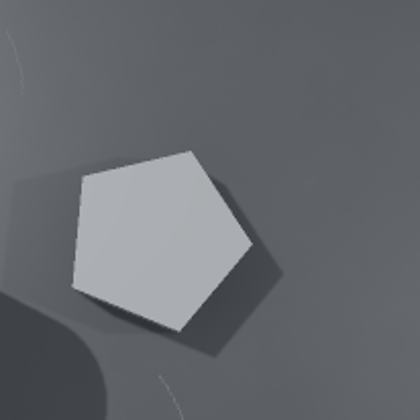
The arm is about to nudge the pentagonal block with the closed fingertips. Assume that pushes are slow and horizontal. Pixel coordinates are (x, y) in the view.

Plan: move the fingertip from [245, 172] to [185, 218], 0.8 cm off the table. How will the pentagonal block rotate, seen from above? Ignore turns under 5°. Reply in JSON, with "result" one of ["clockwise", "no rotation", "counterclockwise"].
{"result": "no rotation"}

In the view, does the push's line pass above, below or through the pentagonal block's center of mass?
Through it

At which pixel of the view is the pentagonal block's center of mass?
[155, 240]

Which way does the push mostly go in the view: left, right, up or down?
left
